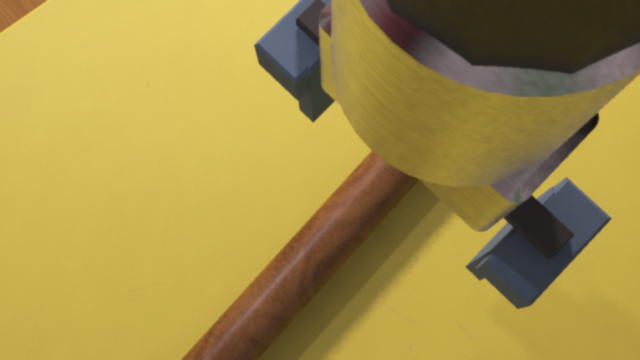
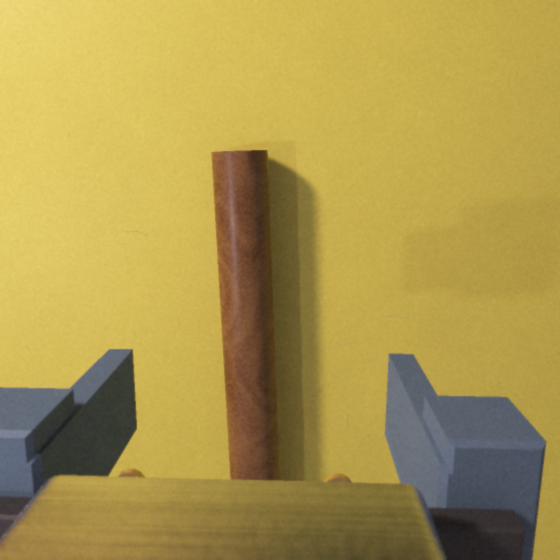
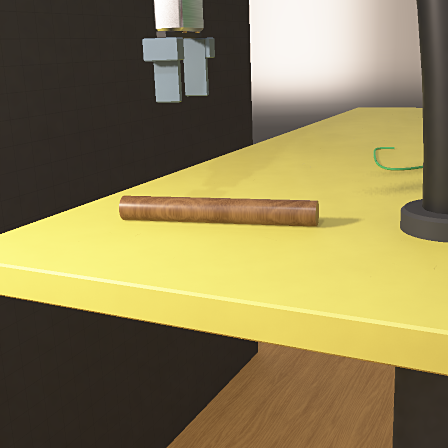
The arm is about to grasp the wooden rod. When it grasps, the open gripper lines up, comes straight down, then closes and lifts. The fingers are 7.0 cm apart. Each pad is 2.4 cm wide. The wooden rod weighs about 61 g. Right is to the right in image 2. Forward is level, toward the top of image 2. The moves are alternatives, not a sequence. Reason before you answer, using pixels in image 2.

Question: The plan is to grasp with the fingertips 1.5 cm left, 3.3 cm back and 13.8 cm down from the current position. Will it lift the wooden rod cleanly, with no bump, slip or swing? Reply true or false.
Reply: Open fingertips: (186, 341) and (316, 343)
Their height above the table: -1.5 cm
Way in: a finger hits the table at (327, 333).
Answer: false

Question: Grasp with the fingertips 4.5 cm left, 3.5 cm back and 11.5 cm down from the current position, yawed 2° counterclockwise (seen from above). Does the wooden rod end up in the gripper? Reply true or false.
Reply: Open fingertips: (117, 361) and (256, 359)
Their height above the table: 0.7 cm
Way in: a finger hits the wooden rod at (258, 392).
Answer: false

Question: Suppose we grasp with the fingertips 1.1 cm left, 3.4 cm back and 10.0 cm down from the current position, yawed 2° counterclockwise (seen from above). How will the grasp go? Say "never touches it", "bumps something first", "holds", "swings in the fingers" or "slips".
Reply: Open fingertips: (177, 372) and (325, 369)
Their height above the table: 2.2 cm
Way in: clear.
The fingers overlap it by 0.4 cm from their tips.
They meet a corner or a slope.
That's too steep for friction to hold.
Answer: slips
